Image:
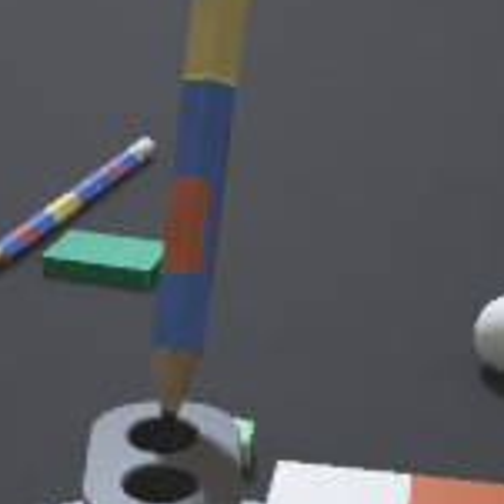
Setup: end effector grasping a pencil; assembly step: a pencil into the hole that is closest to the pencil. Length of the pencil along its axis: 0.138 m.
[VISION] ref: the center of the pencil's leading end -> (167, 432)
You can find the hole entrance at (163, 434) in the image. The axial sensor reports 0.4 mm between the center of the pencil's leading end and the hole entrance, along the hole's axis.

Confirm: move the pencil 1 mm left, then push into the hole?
No. Swing the pencil's back end 8° left and 32° towards the camera, pivoting on its leading end. Then make that move, and slide it straight in.
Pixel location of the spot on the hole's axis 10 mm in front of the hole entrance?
(161, 369)
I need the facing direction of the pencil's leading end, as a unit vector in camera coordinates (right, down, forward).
[-0.12, 0.99, 0.04]
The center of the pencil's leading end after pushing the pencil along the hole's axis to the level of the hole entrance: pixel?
(167, 434)
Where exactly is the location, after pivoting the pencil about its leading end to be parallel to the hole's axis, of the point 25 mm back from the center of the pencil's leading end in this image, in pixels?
(163, 262)
